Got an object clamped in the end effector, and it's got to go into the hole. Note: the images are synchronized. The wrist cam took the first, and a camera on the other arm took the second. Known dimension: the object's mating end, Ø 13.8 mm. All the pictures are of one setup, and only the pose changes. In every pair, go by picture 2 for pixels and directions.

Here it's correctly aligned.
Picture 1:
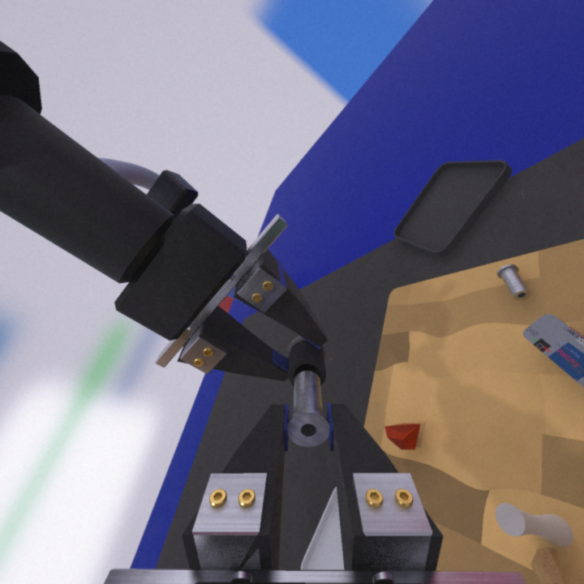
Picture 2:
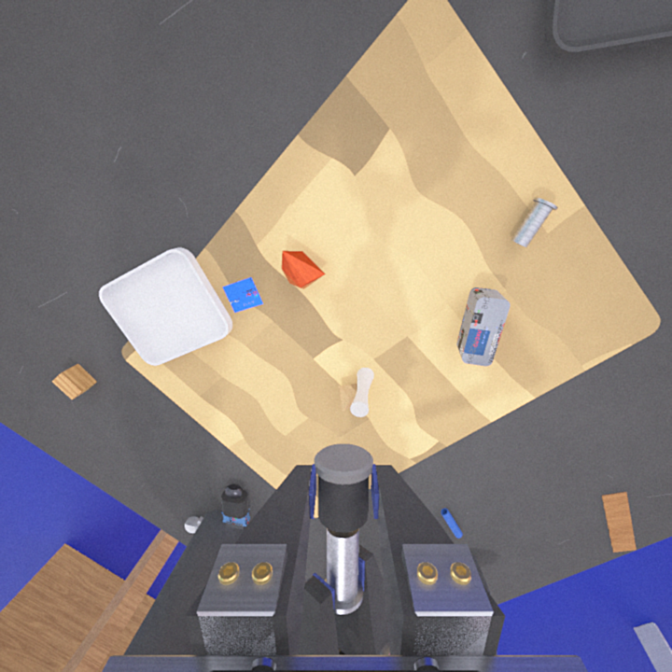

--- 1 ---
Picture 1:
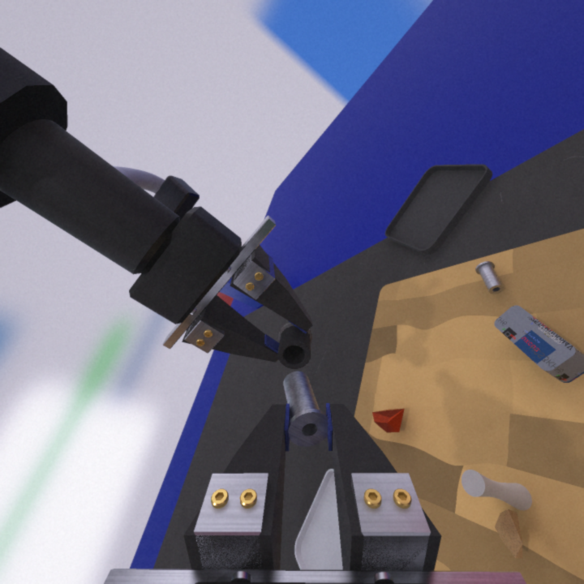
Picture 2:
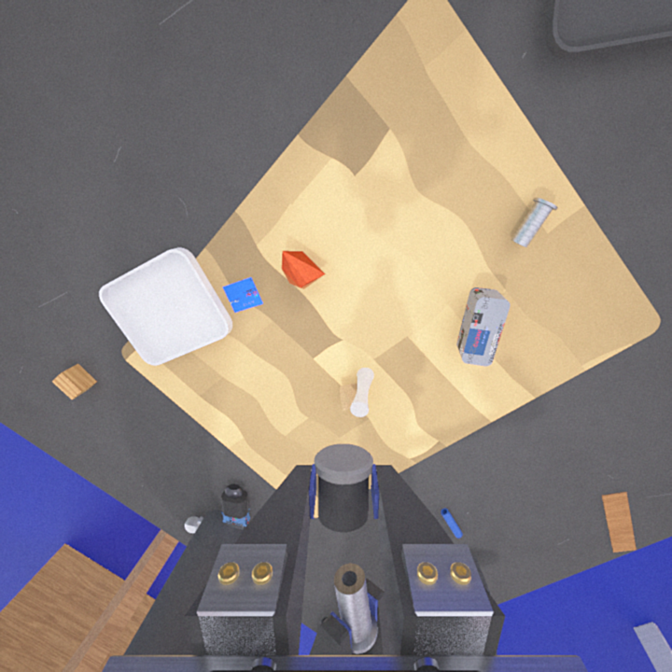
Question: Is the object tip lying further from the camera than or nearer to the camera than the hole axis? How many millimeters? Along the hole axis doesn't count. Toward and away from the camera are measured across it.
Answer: 0 mm
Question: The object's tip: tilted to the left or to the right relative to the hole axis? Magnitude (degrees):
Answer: 7° left
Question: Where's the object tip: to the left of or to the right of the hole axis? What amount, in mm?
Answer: 3 mm right
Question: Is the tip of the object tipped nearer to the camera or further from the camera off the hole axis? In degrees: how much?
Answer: 9° nearer
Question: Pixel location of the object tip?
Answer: (349, 578)
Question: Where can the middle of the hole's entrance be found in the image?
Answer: (343, 514)
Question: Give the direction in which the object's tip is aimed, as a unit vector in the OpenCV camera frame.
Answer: [-0.12, -0.94, -0.31]

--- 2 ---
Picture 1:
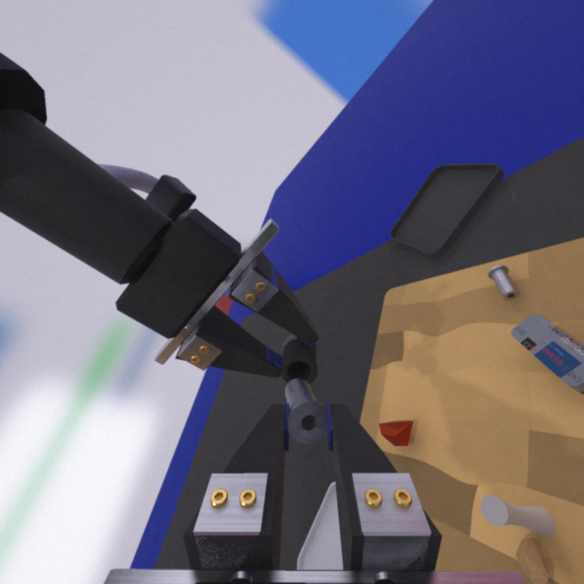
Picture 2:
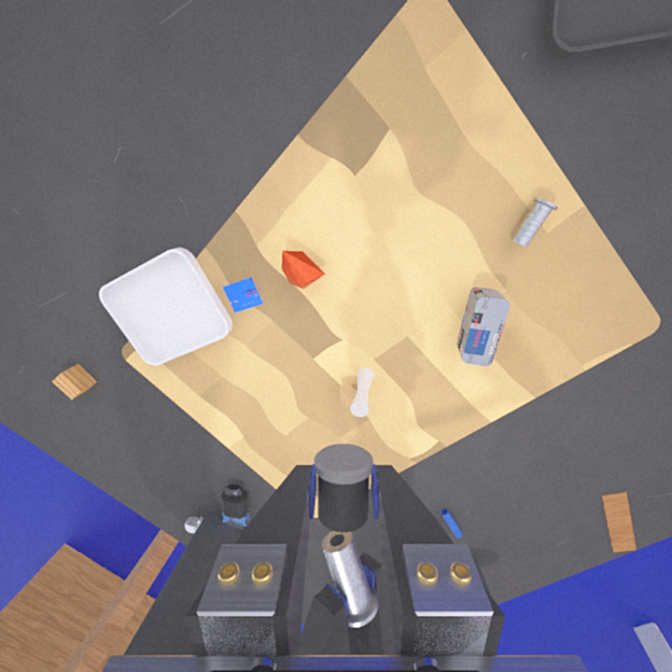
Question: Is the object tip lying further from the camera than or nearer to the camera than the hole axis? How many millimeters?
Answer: 1 mm further
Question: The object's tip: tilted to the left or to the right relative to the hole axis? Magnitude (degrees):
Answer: 17° left
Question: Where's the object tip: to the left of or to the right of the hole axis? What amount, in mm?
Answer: 2 mm left
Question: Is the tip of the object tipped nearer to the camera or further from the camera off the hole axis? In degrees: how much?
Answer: 3° further
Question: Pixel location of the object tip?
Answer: (337, 540)
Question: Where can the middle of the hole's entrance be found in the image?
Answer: (343, 514)
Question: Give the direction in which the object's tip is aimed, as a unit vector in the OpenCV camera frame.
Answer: [-0.28, -0.95, -0.13]

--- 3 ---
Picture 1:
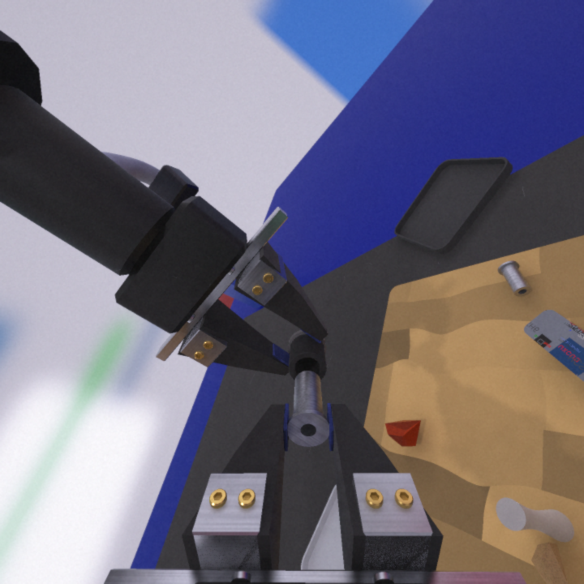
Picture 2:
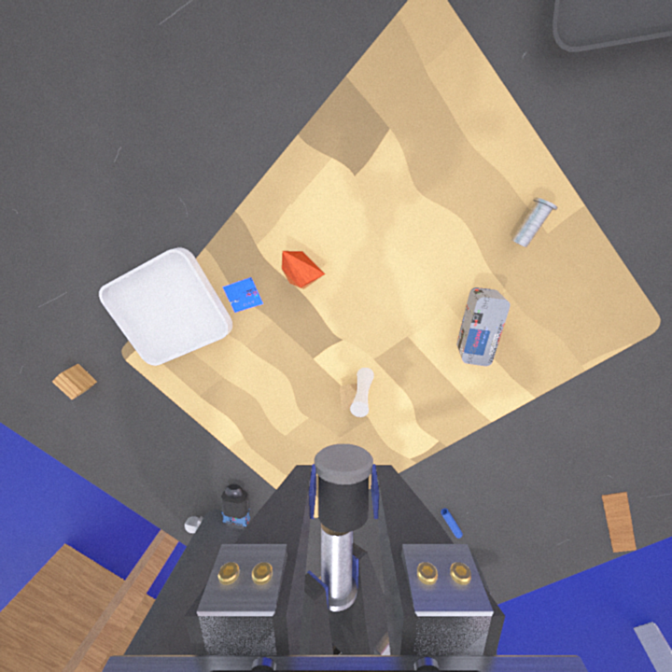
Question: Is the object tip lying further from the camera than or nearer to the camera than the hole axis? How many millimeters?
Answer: 2 mm further
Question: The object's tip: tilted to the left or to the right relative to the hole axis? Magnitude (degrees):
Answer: 0°
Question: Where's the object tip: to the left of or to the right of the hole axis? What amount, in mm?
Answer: 3 mm left
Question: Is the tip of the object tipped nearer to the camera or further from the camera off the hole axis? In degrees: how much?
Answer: 0°
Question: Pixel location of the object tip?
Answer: (337, 524)
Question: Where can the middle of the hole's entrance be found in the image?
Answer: (343, 514)
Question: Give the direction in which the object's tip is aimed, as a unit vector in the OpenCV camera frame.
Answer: [0.01, -0.98, -0.17]

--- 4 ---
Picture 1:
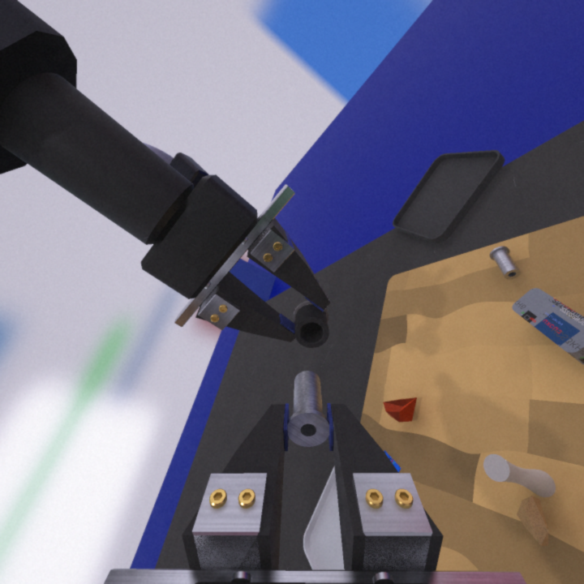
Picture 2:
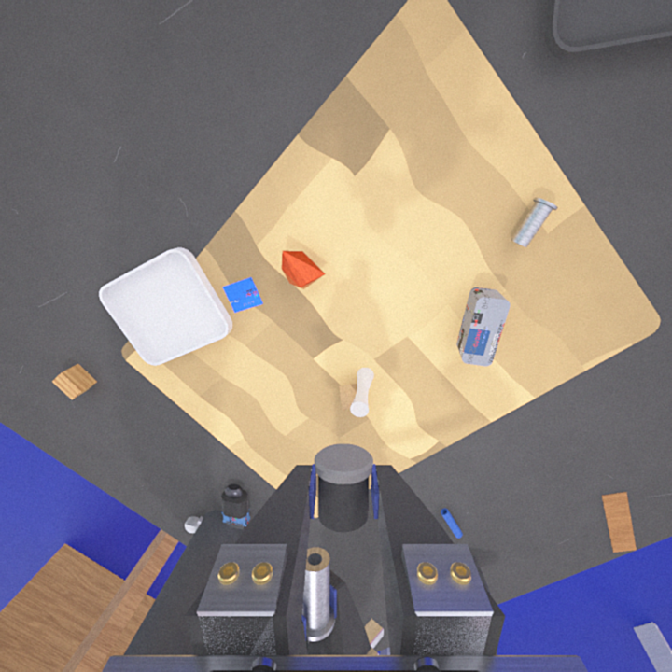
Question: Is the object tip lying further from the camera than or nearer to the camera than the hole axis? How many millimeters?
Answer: 8 mm further
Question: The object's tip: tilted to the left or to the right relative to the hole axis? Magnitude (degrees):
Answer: 0°
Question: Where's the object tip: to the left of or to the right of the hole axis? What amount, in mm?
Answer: 12 mm left
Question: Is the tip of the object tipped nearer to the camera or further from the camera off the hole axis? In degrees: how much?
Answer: 0°
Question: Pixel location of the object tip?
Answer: (314, 559)
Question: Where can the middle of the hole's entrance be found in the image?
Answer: (343, 514)
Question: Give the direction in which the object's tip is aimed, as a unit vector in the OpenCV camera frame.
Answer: [0.01, -0.98, -0.18]

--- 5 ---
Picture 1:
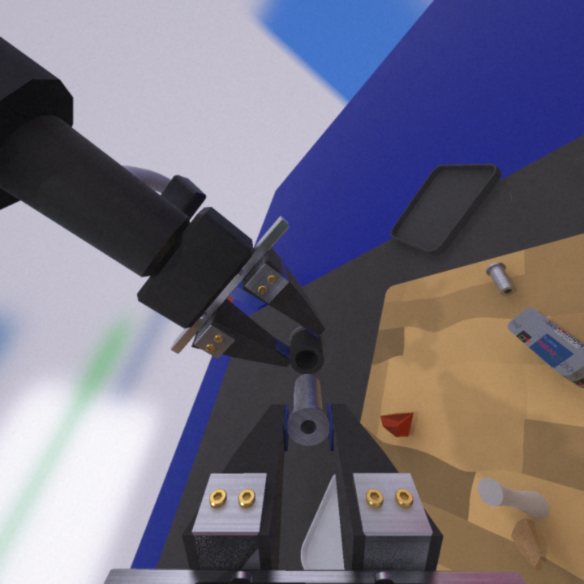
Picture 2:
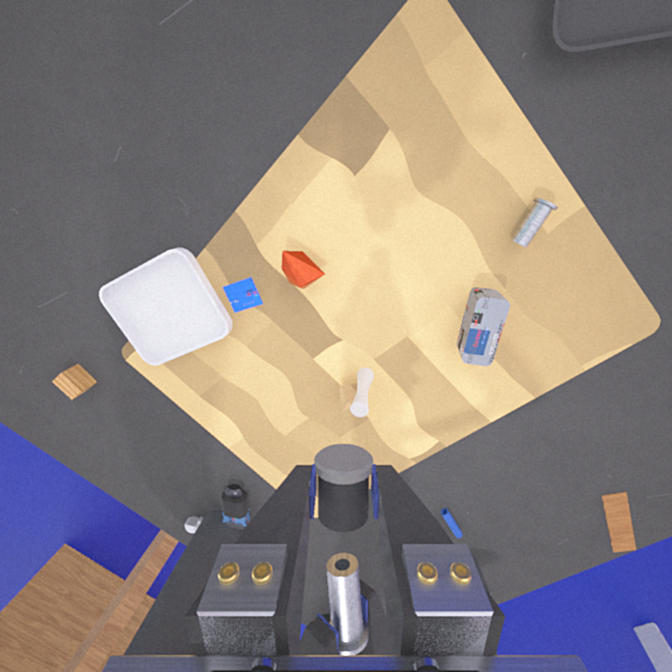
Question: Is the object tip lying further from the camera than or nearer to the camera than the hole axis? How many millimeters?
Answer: 0 mm
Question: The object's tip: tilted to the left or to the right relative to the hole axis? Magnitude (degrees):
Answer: 5° left
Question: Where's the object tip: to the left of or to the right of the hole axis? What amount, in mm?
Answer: 0 mm
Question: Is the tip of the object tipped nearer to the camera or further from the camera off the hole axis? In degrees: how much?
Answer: 5° further
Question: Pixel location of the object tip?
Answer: (342, 564)
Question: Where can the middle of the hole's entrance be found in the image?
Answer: (343, 514)
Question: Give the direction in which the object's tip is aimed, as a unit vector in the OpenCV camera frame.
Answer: [-0.07, -0.99, -0.10]
